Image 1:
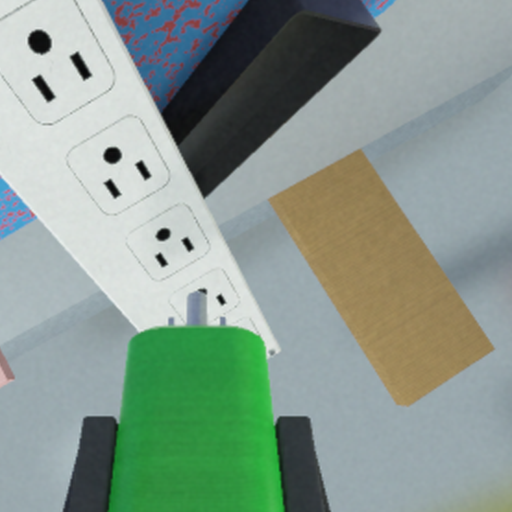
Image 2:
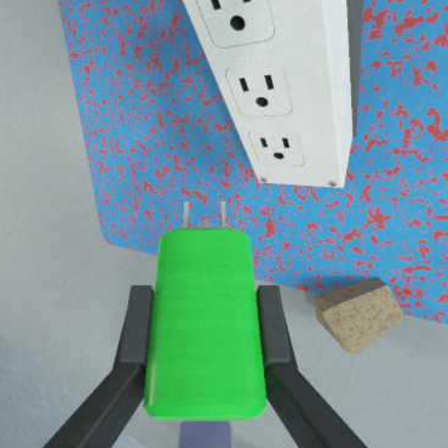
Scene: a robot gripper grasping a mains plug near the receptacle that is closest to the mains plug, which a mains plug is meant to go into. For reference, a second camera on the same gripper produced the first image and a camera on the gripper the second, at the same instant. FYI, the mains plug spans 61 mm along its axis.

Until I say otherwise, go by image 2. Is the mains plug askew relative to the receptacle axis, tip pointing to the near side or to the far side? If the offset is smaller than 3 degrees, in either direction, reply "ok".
far side

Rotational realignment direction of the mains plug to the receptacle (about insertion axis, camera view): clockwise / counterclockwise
counterclockwise

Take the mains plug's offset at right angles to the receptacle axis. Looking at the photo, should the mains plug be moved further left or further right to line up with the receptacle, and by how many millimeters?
Further right, 2.1 mm

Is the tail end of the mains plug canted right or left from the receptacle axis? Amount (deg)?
right, 19 degrees

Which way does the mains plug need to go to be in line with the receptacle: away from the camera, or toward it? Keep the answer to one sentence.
It needs to go away from the camera.

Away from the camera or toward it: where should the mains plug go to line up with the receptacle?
Away from it

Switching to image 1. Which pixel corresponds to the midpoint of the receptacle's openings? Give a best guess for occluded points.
(121, 168)

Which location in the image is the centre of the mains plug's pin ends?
(197, 311)

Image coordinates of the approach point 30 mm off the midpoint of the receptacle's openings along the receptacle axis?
(144, 213)

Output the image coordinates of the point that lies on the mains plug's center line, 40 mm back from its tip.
(196, 479)

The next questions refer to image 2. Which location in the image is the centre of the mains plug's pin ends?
(204, 213)

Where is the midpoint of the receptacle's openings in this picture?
(259, 92)

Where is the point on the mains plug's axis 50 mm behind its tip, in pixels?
(205, 367)

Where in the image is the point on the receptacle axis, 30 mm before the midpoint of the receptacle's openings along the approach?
(240, 138)

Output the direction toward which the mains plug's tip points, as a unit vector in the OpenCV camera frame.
[0.00, -0.79, 0.61]

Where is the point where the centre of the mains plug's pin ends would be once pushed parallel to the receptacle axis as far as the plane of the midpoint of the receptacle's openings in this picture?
(256, 86)

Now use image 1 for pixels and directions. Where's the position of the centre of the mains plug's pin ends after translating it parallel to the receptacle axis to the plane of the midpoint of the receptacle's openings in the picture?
(126, 175)
